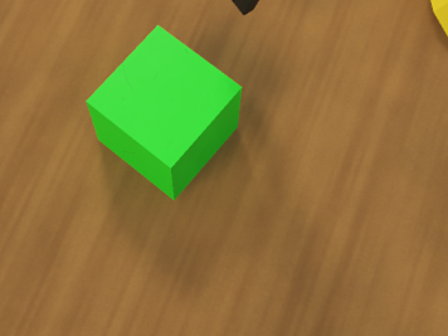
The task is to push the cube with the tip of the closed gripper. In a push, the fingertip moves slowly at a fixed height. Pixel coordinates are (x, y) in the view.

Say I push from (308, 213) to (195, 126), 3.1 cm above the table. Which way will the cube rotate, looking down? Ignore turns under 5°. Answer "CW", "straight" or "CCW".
straight
